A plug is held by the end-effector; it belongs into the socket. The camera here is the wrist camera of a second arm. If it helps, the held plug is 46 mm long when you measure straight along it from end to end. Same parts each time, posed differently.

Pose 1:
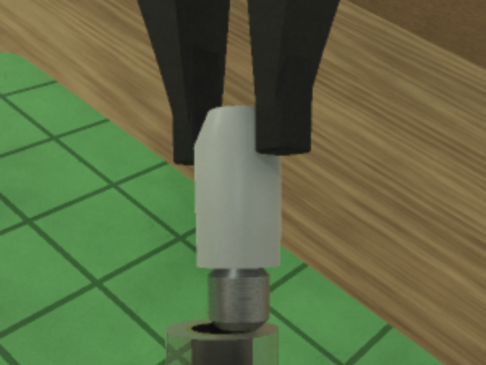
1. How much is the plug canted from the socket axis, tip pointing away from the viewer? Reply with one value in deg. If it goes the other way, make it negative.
0
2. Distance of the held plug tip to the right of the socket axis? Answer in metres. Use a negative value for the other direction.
0.0040
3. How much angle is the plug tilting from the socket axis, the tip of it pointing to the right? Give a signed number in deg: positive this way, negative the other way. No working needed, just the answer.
0
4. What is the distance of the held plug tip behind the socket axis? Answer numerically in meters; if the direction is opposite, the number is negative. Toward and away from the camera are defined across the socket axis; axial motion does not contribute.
-0.0041
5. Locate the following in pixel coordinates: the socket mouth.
(222, 328)

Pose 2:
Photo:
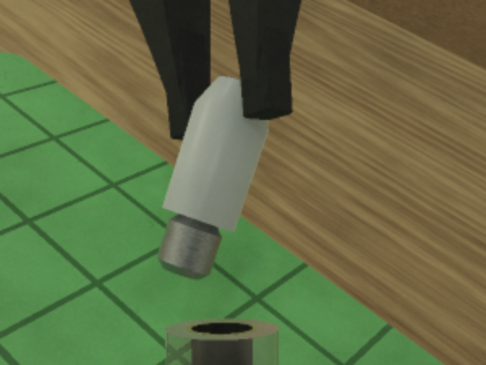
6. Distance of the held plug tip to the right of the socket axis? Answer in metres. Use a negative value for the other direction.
-0.0098
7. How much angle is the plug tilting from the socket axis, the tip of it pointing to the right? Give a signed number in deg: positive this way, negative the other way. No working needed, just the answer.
-20
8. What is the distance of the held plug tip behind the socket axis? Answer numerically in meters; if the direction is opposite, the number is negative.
0.0119
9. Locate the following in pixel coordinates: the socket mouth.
(222, 328)
